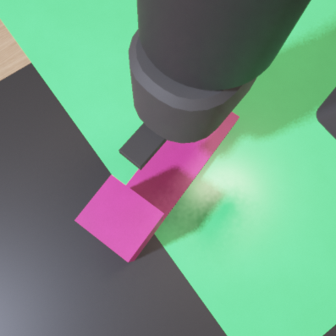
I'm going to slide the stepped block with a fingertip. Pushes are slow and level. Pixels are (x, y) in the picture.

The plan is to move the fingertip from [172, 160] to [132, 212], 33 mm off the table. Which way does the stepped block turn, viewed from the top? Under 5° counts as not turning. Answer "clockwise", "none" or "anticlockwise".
none
